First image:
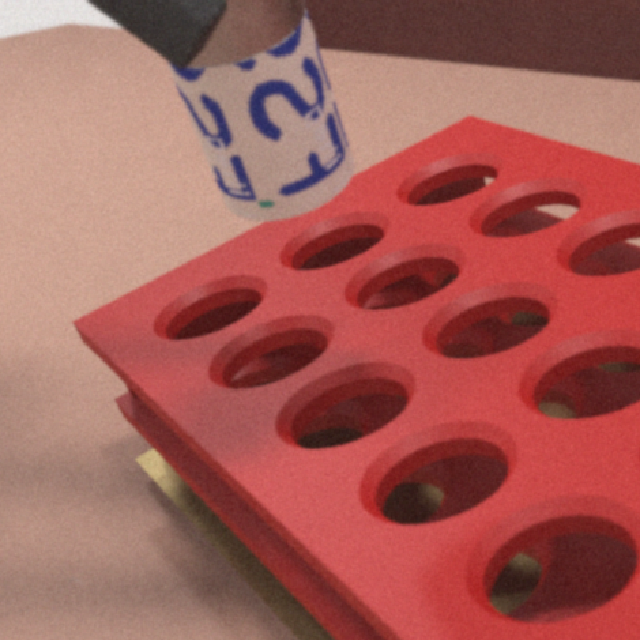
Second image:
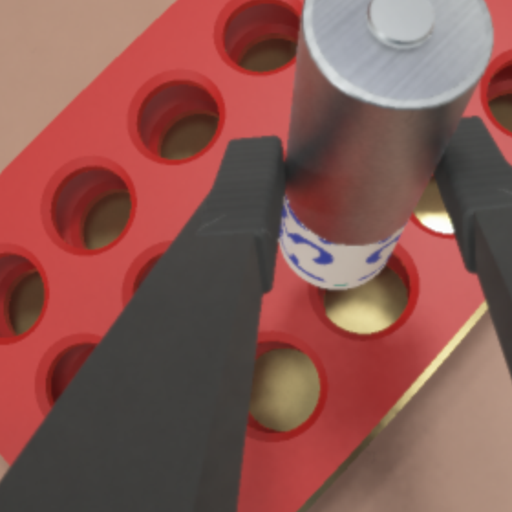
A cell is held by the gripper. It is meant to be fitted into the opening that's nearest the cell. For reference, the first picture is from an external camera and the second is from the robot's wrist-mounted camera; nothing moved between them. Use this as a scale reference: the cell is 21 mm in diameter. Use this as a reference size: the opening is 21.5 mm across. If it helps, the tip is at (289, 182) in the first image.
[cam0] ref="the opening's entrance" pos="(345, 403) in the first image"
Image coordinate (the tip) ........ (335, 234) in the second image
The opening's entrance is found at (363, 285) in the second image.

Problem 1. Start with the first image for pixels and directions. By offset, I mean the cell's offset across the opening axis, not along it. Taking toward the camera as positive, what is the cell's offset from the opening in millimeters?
-1.9 mm
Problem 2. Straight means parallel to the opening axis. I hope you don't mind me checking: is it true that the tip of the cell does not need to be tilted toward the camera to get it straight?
No
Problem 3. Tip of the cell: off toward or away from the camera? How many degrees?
Away, 11°
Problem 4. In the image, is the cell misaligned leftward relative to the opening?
No
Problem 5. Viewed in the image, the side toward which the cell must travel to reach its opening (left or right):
Left
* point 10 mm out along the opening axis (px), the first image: (325, 355)
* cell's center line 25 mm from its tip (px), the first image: (234, 31)
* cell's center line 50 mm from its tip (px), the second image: (373, 107)
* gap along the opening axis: 39.0 mm
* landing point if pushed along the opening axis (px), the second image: (345, 271)
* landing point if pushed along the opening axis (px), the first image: (370, 388)
